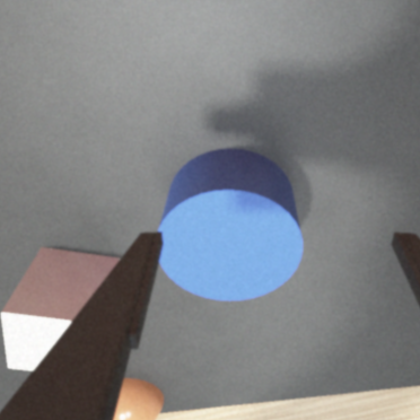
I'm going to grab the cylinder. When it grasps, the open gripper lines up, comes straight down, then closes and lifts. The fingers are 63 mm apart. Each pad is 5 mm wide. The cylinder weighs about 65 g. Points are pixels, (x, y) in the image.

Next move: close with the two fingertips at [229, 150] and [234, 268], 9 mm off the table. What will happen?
It's held firmly, and lifts cleanly.
